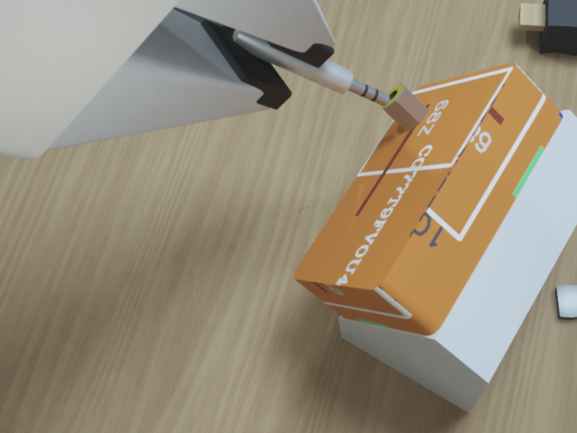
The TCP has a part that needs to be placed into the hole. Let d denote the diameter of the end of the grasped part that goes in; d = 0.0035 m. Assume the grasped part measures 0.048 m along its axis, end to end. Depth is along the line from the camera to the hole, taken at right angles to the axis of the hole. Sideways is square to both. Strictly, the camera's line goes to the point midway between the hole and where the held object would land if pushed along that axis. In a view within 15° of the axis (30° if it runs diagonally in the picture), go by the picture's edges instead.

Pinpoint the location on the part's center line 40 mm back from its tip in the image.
(262, 44)
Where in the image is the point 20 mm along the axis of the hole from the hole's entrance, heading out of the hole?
(343, 49)
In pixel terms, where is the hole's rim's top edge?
(397, 90)
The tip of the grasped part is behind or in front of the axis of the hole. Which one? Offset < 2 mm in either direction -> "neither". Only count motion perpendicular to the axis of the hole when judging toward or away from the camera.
In front
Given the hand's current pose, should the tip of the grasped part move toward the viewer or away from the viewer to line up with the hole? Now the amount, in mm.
Away, 8.5 mm
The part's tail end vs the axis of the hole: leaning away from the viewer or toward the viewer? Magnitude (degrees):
Toward, 10°
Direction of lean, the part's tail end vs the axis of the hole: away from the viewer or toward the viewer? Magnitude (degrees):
Toward, 10°
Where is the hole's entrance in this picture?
(392, 95)
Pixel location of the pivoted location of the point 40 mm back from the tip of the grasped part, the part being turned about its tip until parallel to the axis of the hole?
(282, 1)
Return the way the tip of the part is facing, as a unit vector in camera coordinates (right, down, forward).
[0.83, 0.29, 0.48]
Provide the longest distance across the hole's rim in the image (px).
15 px
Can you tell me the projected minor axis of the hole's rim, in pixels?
5 px
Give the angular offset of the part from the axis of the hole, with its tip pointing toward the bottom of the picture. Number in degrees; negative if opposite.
-17
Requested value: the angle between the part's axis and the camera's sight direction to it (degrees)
62°
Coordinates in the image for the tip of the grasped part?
(387, 101)
